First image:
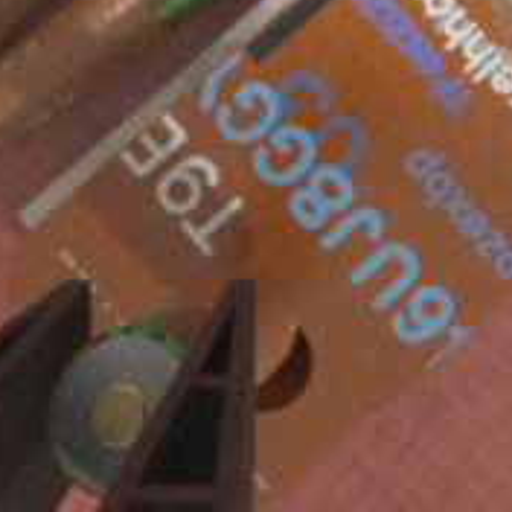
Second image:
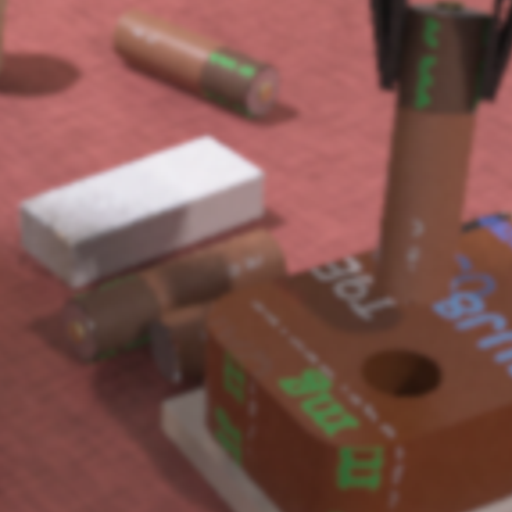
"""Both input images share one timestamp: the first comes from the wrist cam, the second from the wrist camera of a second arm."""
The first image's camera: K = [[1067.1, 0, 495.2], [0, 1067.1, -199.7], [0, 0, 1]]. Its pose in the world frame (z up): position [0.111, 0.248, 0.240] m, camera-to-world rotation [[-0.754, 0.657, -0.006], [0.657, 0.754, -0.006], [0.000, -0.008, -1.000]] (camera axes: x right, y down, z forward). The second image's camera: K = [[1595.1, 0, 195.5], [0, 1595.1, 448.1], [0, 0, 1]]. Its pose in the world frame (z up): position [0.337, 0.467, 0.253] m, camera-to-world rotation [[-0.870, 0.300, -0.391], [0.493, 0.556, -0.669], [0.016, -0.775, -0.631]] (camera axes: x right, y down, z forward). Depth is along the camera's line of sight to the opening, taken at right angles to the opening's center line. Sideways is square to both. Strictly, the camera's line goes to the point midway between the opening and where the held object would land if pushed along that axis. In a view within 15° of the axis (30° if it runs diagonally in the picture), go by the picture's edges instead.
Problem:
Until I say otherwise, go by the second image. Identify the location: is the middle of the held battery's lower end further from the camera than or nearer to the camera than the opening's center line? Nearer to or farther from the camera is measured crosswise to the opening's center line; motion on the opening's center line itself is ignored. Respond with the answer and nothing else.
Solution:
Further
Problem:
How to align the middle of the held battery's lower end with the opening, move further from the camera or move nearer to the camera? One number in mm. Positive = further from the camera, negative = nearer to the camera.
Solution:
-10.6
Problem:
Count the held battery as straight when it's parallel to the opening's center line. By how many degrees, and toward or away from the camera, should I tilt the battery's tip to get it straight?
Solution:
16.9 degrees, away from the camera.
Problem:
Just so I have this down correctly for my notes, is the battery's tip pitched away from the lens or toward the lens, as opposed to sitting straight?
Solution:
Toward
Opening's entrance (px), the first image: (263, 362)
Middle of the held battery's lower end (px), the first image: (244, 321)
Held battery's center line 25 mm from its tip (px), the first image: (196, 358)
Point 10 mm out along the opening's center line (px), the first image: (247, 400)
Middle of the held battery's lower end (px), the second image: (411, 293)
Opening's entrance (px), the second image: (401, 372)
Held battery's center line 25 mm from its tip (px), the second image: (429, 156)
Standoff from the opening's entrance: 10.0 mm
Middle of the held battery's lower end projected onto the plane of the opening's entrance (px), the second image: (405, 339)
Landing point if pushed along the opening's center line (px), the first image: (261, 289)
